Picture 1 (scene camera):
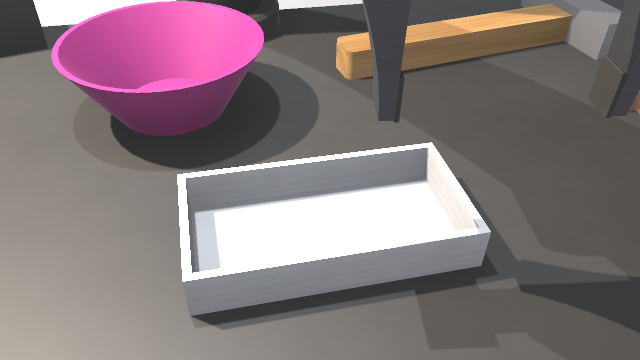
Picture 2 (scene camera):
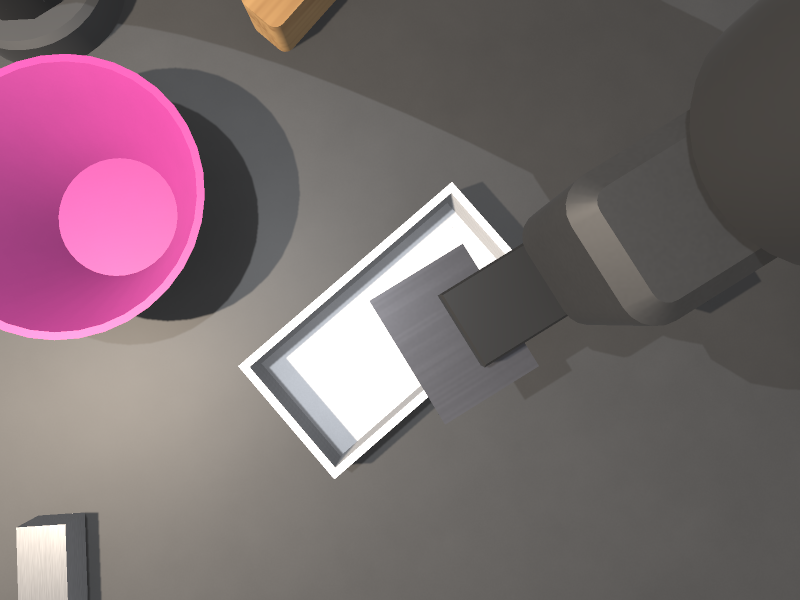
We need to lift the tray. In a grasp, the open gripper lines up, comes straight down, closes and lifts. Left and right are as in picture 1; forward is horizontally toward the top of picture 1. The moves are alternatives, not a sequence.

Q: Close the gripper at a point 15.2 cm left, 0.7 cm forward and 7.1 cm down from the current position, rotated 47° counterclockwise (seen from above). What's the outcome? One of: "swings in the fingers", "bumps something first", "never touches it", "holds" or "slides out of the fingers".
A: slides out of the fingers

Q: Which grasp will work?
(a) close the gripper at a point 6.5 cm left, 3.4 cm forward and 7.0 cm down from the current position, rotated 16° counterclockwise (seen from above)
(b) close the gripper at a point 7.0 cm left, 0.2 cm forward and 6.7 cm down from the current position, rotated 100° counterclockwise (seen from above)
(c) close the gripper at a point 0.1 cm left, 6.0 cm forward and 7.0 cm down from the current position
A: (b)

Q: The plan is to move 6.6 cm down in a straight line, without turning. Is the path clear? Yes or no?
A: Yes

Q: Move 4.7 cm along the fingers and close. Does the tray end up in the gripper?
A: No

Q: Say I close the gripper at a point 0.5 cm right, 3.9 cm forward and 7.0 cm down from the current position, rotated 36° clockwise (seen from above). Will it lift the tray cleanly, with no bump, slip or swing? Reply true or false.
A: false

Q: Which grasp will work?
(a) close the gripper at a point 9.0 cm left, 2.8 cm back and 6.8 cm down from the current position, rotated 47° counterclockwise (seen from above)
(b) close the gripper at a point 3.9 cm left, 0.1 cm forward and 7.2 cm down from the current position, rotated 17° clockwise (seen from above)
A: (a)

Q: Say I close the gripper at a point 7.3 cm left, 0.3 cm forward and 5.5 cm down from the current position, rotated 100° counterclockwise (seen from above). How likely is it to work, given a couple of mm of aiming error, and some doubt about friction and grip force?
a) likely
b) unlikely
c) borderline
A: c
